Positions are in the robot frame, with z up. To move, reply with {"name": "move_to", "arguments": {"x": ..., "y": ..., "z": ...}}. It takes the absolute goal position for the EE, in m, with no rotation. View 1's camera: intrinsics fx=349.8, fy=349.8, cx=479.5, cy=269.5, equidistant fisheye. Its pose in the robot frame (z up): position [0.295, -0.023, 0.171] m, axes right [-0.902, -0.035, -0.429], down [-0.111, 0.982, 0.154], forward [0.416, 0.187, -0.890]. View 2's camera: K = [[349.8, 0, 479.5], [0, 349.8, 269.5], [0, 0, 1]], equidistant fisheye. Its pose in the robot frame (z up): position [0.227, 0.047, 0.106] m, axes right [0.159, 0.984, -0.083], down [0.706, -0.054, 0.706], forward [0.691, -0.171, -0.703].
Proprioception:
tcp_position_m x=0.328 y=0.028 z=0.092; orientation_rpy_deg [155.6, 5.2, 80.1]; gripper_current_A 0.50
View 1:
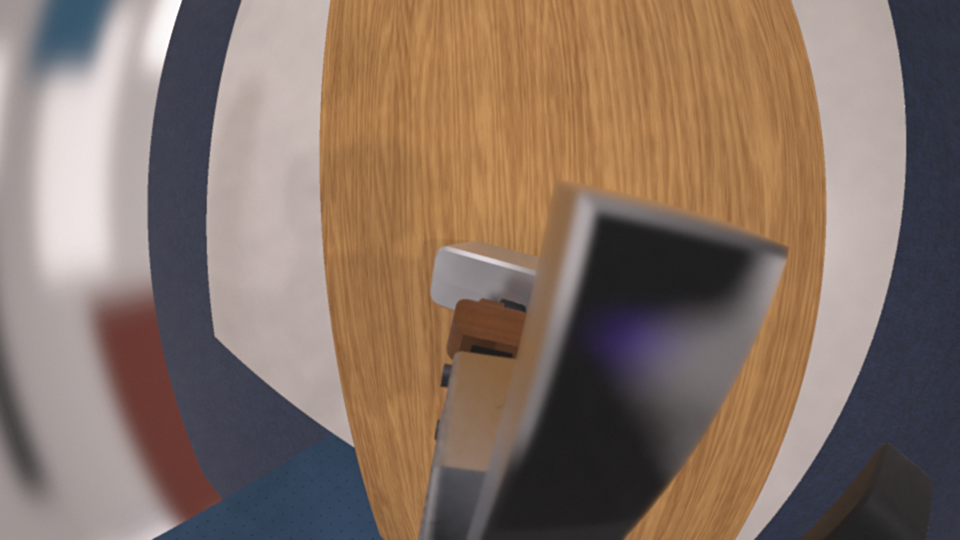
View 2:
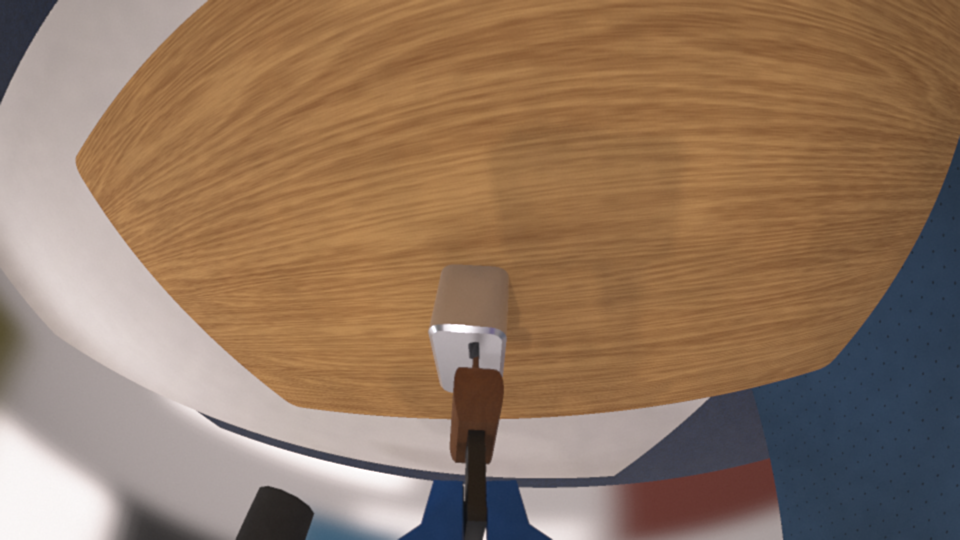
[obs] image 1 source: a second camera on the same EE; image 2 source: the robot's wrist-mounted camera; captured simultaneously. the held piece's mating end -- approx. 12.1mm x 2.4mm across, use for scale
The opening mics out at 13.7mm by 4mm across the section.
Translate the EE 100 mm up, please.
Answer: {"name": "move_to", "arguments": {"x": 0.328, "y": 0.028, "z": 0.192}}

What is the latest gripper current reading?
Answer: 0.50 A
